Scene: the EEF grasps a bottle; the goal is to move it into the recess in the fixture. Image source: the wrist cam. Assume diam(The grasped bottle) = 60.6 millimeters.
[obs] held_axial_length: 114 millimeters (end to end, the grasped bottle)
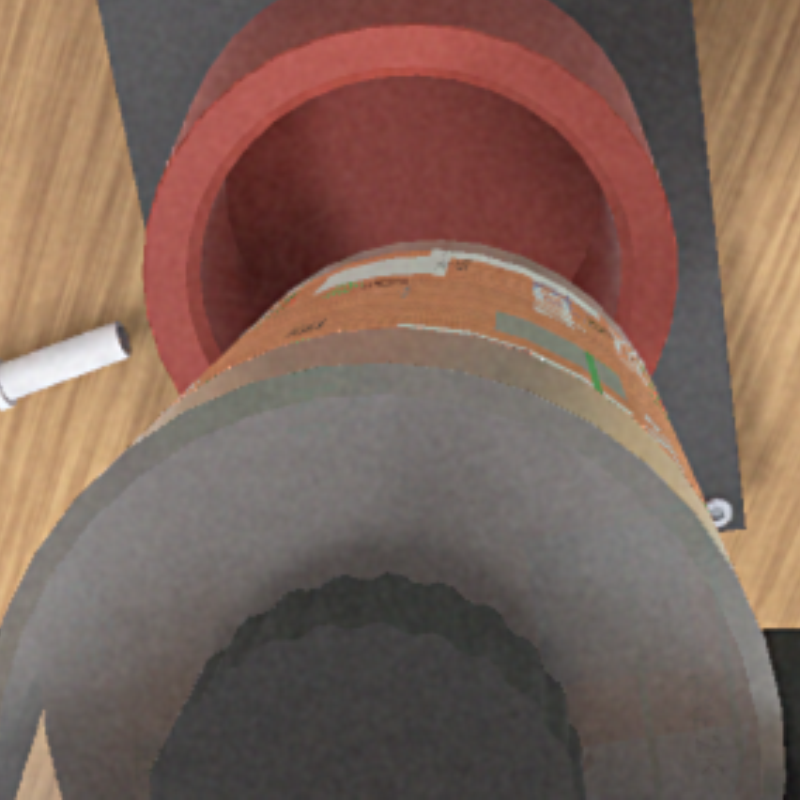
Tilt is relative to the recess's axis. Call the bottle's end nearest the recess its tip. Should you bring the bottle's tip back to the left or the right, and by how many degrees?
The left, 3°
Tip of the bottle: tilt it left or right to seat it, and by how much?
Left by 3°
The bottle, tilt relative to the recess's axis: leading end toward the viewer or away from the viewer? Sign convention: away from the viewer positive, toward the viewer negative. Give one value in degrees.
17
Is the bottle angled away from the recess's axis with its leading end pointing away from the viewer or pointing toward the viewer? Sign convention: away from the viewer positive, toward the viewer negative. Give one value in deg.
17
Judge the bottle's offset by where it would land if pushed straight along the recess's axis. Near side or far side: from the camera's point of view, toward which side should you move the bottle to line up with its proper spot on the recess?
Near side
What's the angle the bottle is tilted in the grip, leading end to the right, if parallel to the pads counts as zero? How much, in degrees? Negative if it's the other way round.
1
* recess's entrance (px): (411, 281)
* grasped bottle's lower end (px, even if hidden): (437, 470)
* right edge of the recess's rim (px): (622, 282)
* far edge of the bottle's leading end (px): (432, 684)
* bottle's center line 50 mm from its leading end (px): (416, 577)
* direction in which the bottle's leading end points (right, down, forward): [0.02, -0.03, 1.00]
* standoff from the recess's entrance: 53.0 mm
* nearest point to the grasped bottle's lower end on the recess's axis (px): (407, 444)
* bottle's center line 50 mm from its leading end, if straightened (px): (439, 708)
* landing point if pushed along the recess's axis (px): (436, 304)
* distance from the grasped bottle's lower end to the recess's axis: 5.5 mm
